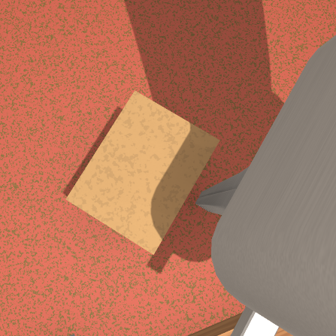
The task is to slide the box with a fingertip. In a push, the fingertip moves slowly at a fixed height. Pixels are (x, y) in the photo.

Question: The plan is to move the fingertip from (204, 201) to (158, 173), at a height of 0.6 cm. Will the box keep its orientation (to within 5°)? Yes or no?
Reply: No
